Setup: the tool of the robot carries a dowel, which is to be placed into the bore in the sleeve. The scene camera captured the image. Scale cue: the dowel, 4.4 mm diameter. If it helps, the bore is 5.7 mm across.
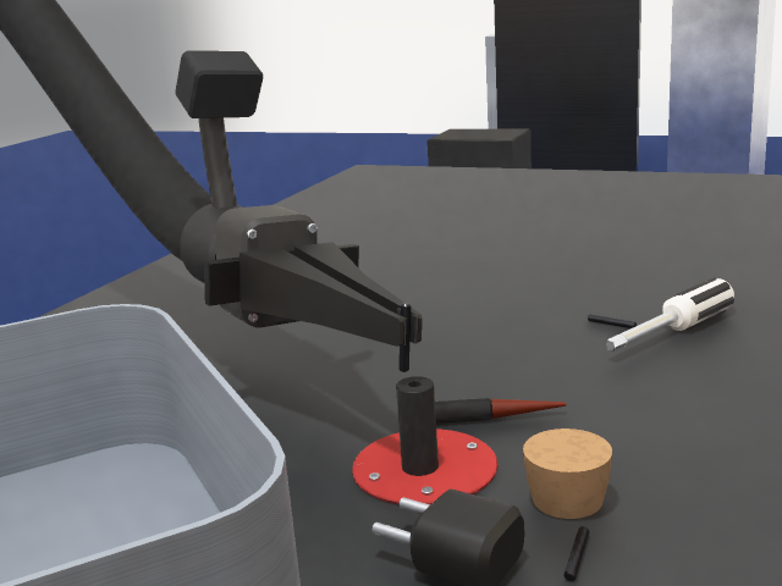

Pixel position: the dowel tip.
(403, 370)
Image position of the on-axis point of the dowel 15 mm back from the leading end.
(404, 337)
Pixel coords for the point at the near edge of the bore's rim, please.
(415, 386)
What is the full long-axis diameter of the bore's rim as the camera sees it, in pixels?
13 px
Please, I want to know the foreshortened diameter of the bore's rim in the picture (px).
6 px
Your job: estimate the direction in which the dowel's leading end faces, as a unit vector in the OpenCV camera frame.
[-0.03, 0.96, 0.26]
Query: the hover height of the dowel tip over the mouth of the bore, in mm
5.4 mm
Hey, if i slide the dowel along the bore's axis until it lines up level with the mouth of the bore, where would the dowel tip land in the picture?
(404, 382)
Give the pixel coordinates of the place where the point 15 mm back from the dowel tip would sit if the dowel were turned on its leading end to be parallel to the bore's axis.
(401, 338)
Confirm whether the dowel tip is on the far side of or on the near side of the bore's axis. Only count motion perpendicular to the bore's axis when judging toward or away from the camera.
far side
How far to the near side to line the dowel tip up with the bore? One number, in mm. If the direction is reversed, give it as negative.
+2.2
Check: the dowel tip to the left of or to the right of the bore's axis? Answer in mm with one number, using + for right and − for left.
-4.3
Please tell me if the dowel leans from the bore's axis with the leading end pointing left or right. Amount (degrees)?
left, 5°
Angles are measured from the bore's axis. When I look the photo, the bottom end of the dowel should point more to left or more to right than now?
right
